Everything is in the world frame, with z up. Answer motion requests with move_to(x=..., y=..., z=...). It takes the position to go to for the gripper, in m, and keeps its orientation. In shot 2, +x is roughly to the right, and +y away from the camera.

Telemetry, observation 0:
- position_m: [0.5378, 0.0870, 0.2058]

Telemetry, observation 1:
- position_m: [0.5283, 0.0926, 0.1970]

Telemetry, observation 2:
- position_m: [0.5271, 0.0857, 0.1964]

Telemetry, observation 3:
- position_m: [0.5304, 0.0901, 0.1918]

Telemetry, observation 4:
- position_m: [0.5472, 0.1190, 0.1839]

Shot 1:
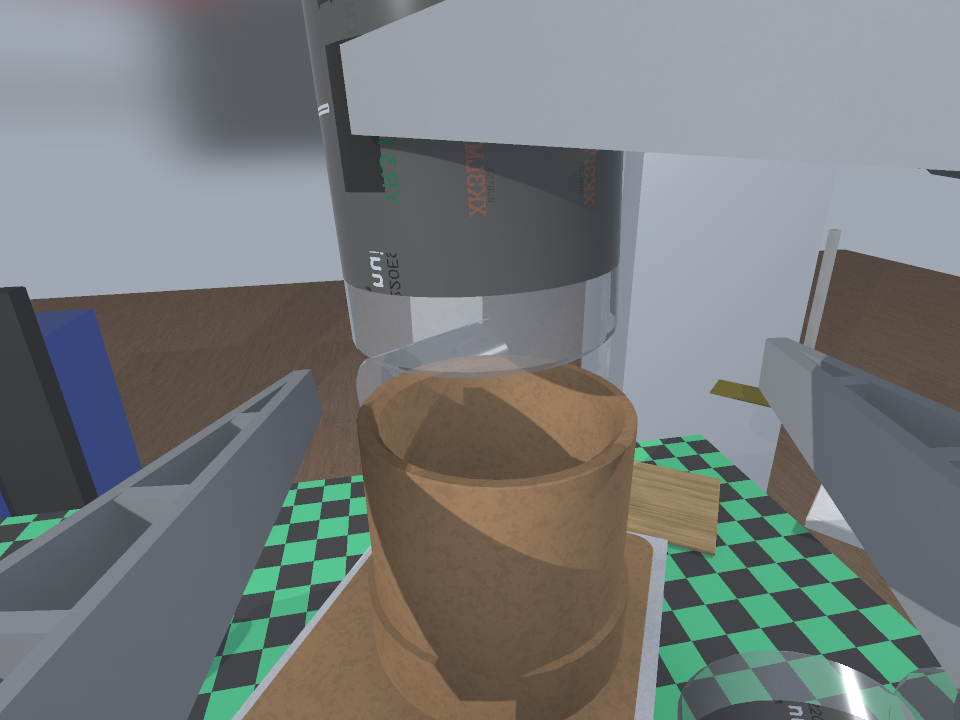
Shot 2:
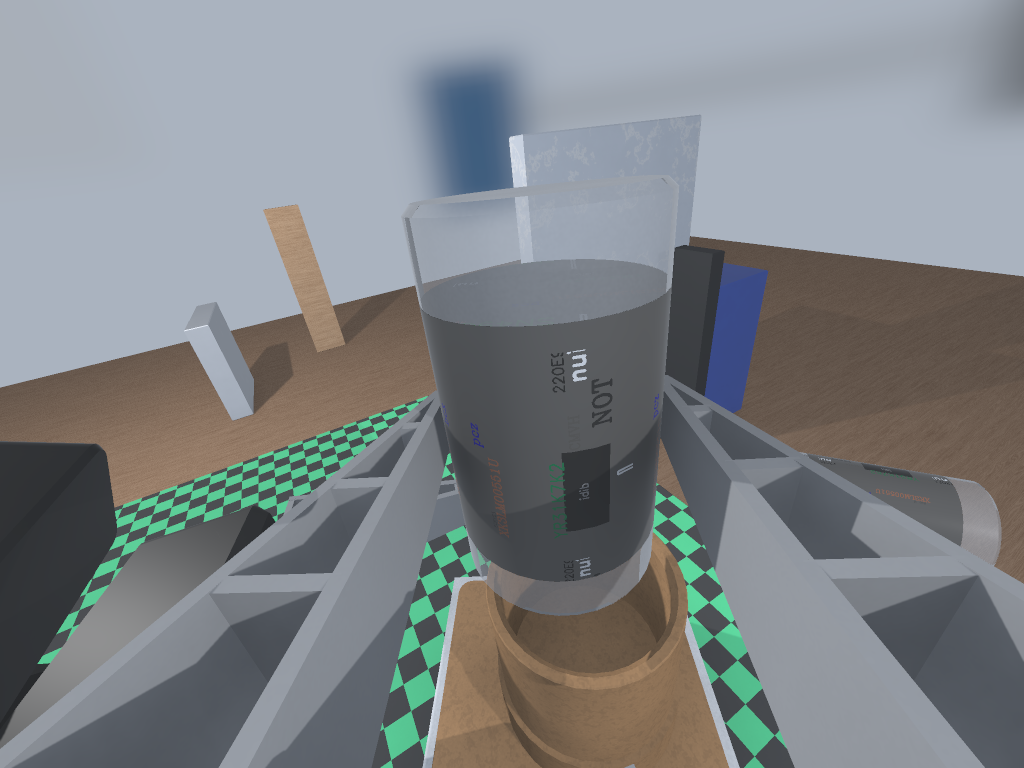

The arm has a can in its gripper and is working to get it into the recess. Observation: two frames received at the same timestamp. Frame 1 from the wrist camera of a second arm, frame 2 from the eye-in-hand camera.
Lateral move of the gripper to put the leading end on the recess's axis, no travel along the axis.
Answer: move_to(x=0.5543, y=0.1190, z=0.1839)
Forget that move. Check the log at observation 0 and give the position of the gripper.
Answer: [0.5378, 0.0870, 0.2058]
